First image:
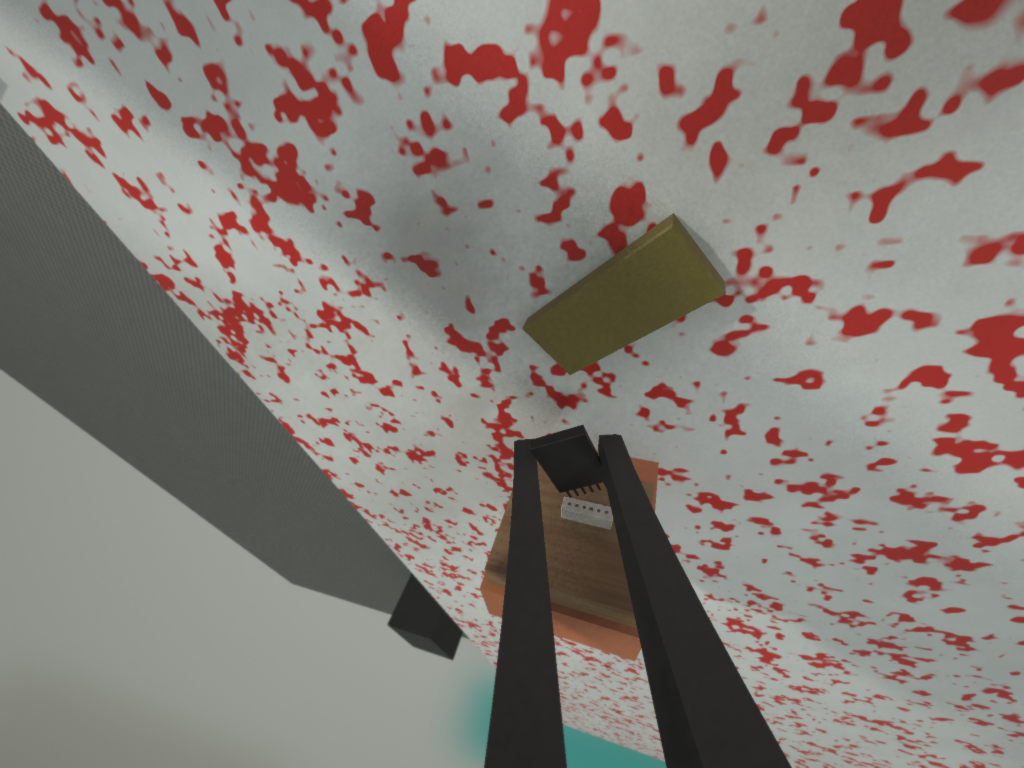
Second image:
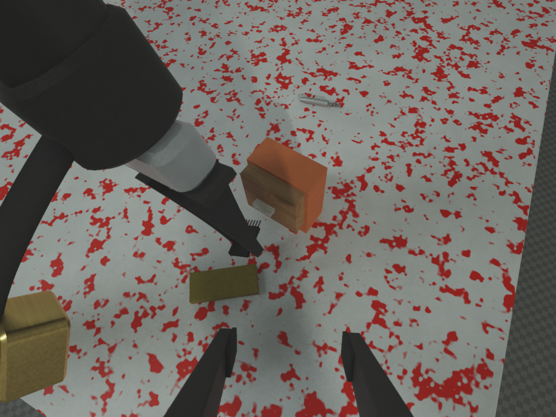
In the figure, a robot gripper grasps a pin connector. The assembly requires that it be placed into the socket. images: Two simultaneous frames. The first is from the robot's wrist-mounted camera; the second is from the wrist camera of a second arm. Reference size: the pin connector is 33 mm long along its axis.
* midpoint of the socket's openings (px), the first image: (587, 507)
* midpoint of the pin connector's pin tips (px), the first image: (588, 492)
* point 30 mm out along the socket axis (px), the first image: (591, 456)
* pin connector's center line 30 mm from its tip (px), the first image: (559, 443)
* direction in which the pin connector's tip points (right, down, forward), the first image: [0.40, 0.64, 0.65]
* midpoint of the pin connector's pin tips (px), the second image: (253, 220)
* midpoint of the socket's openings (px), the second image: (261, 210)
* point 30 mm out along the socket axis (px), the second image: (238, 239)
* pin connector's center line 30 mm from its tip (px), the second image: (239, 251)
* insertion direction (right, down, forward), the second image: [0.57, -0.73, 0.37]
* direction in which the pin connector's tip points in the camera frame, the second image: [0.30, -0.78, 0.55]
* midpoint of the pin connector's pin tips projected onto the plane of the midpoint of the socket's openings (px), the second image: (261, 210)
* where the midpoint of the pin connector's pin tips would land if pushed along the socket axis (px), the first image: (587, 507)

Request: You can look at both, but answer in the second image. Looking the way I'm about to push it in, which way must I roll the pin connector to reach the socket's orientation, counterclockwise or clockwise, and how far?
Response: Clockwise, 19°.

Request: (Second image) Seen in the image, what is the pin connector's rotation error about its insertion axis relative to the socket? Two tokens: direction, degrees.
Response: anticlockwise 19

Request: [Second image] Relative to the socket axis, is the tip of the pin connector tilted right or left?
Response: left

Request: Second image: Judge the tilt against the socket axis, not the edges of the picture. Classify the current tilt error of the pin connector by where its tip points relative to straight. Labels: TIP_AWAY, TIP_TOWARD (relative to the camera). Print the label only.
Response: TIP_AWAY

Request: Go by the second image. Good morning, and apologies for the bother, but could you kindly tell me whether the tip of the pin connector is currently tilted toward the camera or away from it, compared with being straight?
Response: Away

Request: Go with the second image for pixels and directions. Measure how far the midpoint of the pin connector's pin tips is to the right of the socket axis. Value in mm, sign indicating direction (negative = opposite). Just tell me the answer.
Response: 0
